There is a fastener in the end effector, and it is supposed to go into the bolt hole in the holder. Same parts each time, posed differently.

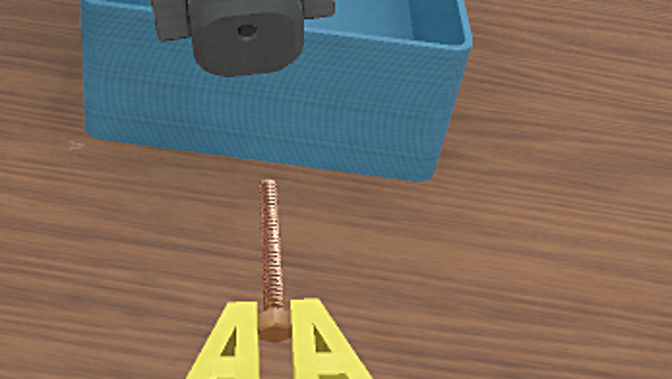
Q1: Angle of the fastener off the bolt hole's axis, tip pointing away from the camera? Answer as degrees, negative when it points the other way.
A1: +8
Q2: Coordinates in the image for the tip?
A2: (268, 184)
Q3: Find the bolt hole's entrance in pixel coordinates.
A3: (247, 32)

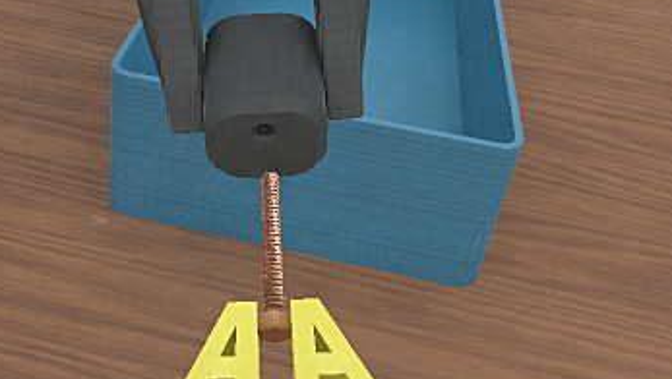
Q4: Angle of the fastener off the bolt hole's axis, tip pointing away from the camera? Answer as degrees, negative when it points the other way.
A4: -2
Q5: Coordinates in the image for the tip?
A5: (270, 177)
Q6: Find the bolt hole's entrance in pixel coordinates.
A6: (264, 132)

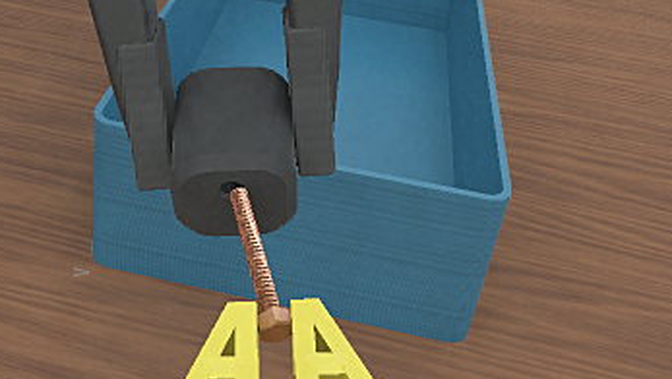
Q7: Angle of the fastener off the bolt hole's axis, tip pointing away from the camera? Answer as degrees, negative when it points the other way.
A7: +4
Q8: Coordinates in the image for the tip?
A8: (238, 193)
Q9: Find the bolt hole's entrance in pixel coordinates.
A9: (231, 190)
